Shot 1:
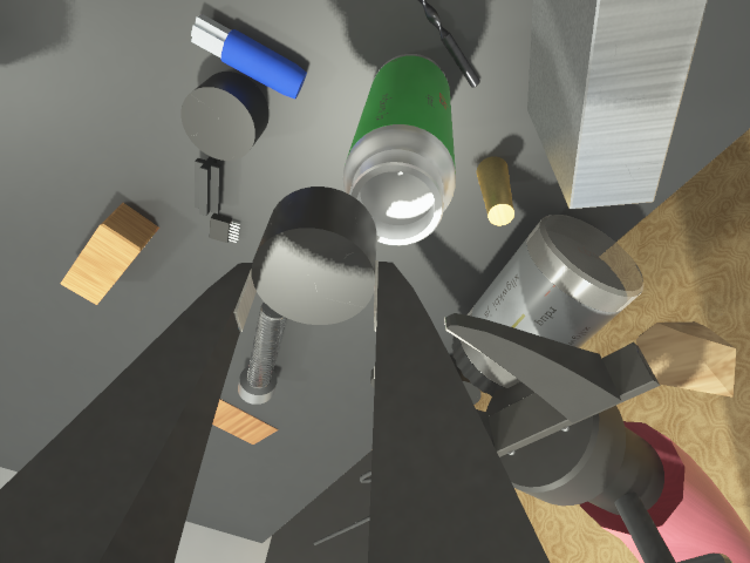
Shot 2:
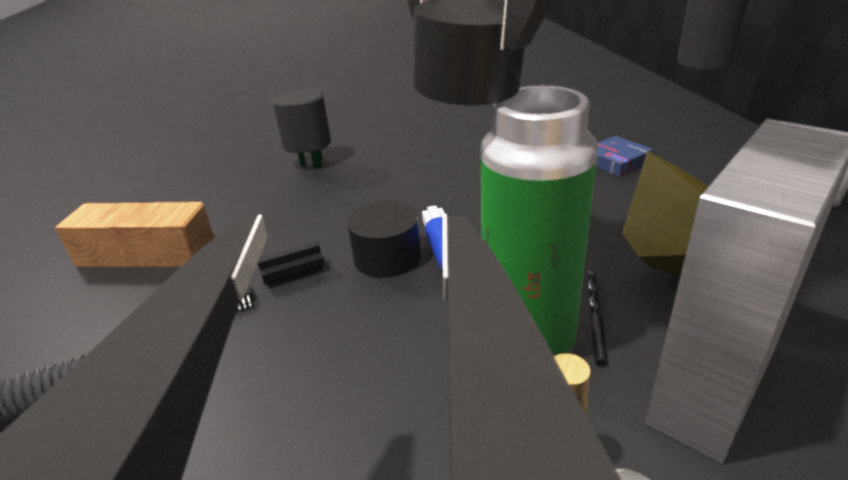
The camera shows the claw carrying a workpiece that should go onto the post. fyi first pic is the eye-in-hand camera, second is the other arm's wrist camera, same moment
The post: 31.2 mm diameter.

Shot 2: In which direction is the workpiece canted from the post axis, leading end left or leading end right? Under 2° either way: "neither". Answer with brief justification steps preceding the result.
Leading end at (466, 85)
20 mm back along its center line: (470, 25)
If it were straight, that would be at (464, 25)
The difference has a component of 5.3 px right
At about 3.07 px/mm, that's 5.3 / 3.07 = 1.7 mm
Its tail end leans asin(1.7 / 20) = 5° that way, so its leading end points left
Answer: Left
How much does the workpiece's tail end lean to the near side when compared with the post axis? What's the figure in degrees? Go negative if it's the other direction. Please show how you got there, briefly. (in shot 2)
If it were straight, the workpiece would be seen about 72° from end-on
It's seen about 70° from end-on
Its tail end leans 72 - 70 = 2° to the near side, so its leading end points to the far side
Answer: 2
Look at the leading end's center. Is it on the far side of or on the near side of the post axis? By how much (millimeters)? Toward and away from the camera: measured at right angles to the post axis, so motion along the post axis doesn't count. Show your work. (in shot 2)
Shot 2: leading end at (466, 85), post at (540, 100)
Shot 1: leading end at (323, 235), post at (395, 207)
Let g be the gap along the axis, d the offset away from shot 2's camera, and s the offset to the right in shot 2
s ≈ -24.9 mm
In shot 2 it looks 4.9 mm out along the axis: 0.94 g + 0.33 d + 0.02 s = 4.9
In shot 1 it looks 12.2 mm out along the axis: 0.53 g - 0.57 d - 0.63 s = 12.2
Solving: g = 2.7 mm, d = 8.6 mm
Answer: Far side, 8.6 mm
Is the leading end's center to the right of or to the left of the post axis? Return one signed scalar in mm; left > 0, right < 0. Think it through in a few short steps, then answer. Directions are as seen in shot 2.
Leading end at (466, 85), post at (540, 100)
Gap along the axis ≈ 2.7 mm
Pushed straight on, it lands at (466, 93)
Its miss has a component of 74.1 px left
Scale that way ≈ 2.97 px/mm
Offset = 74.1 / 2.97 = 24.9 mm
Answer: 24.9
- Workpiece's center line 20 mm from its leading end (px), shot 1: (315, 270)
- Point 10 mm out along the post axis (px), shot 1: (393, 224)
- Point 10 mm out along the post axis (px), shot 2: (542, 69)
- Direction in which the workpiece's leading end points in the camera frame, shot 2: [-0.01, 0.81, 0.58]
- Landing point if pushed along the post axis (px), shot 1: (324, 230)
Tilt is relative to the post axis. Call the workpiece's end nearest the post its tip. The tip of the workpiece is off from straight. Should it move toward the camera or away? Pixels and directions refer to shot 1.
toward
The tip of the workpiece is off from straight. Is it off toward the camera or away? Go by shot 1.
away
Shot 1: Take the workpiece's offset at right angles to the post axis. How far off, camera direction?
15.8 mm too far from the camera.
